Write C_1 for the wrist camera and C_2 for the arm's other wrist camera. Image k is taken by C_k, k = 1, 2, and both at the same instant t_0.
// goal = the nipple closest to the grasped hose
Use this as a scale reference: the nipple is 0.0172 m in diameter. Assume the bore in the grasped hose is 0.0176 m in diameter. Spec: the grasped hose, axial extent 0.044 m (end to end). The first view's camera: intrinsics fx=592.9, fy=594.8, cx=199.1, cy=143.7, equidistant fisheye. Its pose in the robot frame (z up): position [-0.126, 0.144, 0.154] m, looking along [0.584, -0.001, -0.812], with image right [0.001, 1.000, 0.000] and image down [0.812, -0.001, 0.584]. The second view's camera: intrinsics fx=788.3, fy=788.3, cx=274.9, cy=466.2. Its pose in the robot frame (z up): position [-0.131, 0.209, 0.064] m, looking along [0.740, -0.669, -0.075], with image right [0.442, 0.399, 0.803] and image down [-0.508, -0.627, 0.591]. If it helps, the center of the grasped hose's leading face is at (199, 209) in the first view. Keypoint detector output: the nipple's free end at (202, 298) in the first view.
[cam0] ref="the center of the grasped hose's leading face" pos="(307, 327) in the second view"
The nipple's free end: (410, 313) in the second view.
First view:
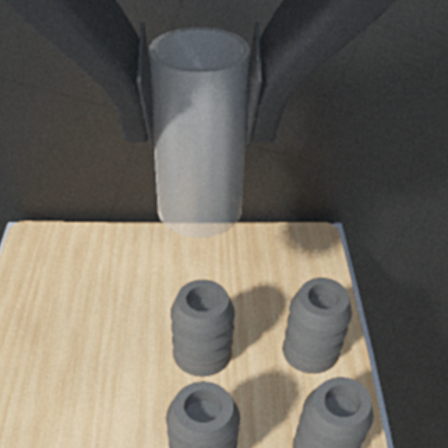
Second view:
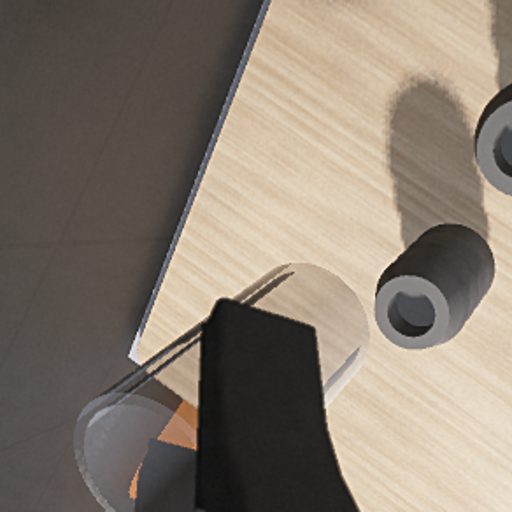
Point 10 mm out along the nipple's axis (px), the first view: (202, 272)
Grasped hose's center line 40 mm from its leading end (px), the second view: (165, 458)
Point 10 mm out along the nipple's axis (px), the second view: (391, 336)
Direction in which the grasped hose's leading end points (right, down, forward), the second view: [0.44, -0.51, 0.74]
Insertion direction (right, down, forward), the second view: [0.44, -0.51, 0.74]
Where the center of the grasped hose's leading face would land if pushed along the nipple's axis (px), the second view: (358, 280)
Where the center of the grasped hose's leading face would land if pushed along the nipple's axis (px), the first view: (200, 268)

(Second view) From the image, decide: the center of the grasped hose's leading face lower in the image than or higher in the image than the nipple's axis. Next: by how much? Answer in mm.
Higher, 4.2 mm

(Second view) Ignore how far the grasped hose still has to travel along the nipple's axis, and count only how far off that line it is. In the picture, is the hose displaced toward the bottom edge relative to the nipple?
No

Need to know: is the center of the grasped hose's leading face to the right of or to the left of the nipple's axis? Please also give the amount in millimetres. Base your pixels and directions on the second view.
Left, 9.9 mm

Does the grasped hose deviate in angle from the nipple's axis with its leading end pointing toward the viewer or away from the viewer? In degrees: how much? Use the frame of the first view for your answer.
0 deg

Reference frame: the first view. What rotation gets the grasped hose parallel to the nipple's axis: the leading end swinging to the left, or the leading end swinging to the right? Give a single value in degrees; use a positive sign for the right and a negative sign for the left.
0
